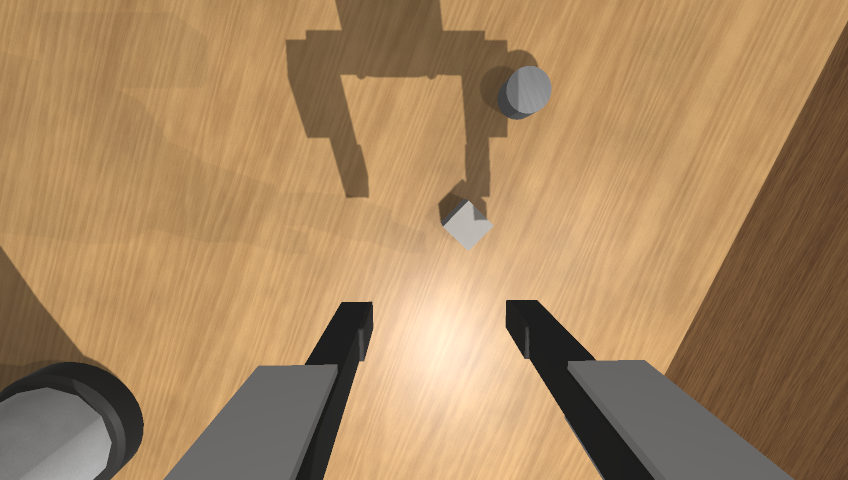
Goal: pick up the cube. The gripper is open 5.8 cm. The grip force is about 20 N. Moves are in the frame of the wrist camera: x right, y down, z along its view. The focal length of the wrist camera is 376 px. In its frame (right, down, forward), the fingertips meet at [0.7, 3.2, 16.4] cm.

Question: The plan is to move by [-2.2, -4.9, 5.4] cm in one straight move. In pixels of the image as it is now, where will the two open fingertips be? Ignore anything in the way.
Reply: [347, 211] and [447, 211]

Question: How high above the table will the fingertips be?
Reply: 2.9 cm

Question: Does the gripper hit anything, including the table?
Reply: No
